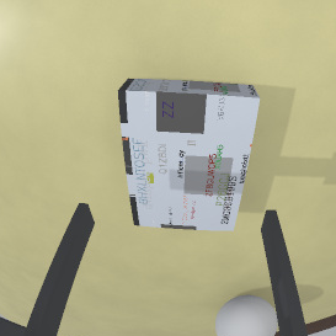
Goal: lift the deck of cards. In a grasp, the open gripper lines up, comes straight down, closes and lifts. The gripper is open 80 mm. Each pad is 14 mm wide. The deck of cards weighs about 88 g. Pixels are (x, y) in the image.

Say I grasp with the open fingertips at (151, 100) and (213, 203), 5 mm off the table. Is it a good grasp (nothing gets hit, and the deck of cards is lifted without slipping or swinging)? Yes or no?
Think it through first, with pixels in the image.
Way in: a finger hits the deck of cards at (153, 100).
Answer: No
